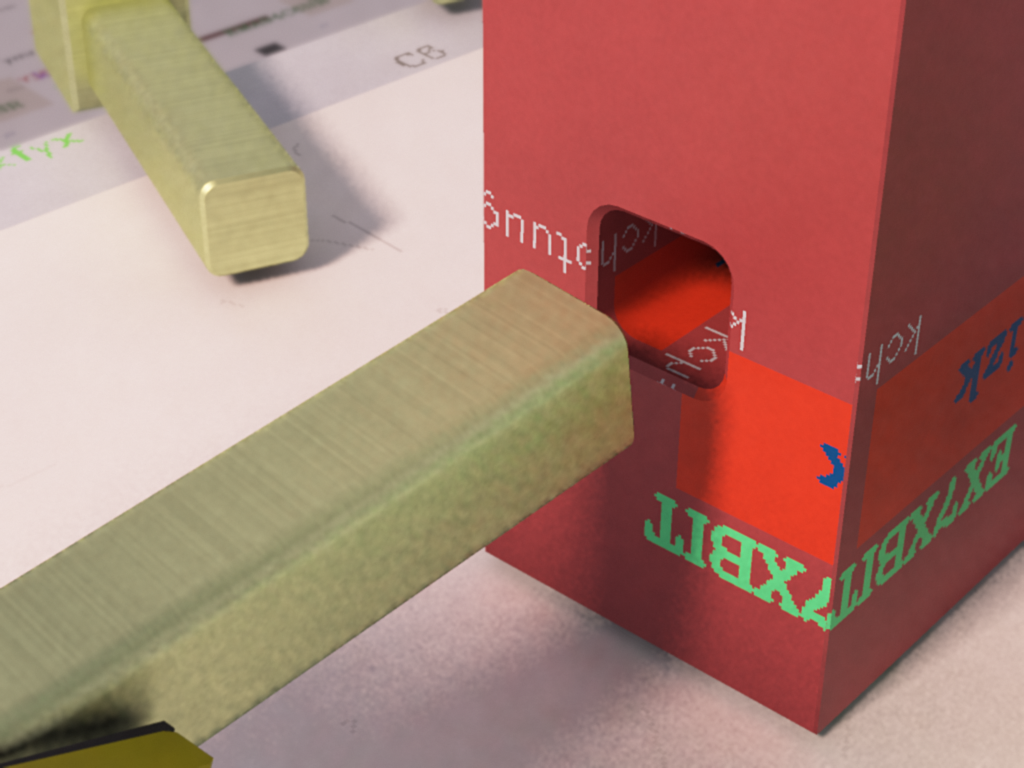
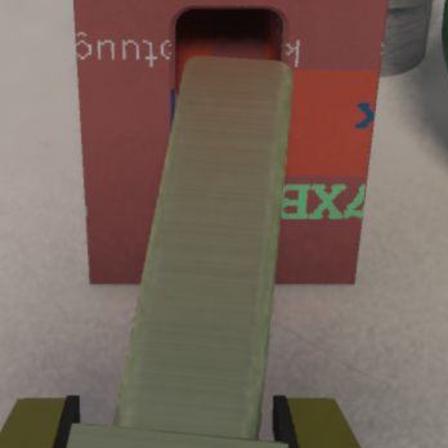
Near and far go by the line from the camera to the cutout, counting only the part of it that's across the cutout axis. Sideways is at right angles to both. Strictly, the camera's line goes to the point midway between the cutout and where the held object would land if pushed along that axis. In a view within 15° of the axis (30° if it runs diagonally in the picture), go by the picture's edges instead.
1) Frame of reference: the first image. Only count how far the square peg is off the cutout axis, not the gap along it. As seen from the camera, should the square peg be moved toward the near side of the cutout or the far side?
far

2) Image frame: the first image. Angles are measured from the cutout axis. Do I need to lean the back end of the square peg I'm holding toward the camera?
Yes.
